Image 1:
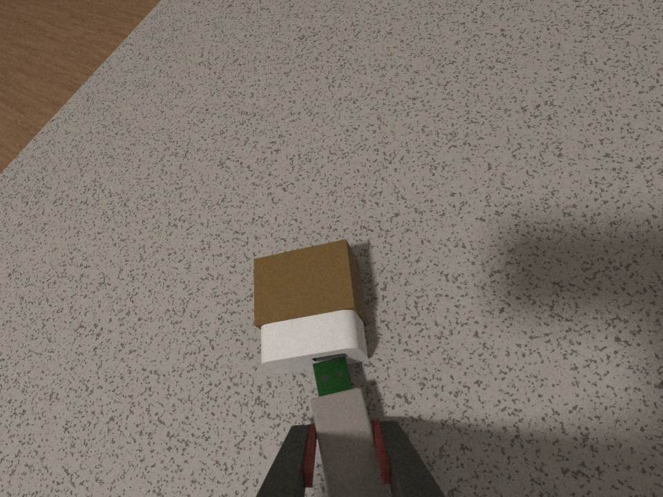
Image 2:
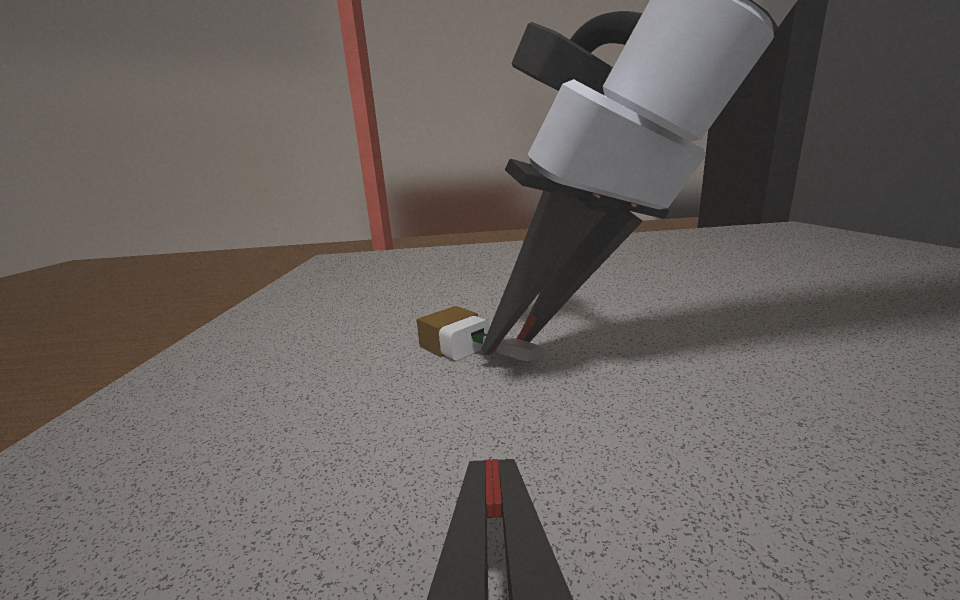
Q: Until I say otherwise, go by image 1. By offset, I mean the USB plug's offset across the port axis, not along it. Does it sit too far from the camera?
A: Yes.

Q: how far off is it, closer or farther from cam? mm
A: farther, 2.3 mm

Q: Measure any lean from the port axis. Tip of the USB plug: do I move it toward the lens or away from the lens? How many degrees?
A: Toward the lens, 2°

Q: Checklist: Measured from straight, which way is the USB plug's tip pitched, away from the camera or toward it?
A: The tip is pitched 2° away from the camera.

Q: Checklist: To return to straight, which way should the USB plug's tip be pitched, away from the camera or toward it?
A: The tip should be pitched 2° toward the camera.

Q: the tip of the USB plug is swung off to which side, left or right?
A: left

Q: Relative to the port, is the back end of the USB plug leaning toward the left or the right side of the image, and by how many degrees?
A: Toward the right side, 7 degrees

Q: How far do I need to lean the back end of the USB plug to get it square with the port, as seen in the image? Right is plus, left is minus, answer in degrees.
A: -7°
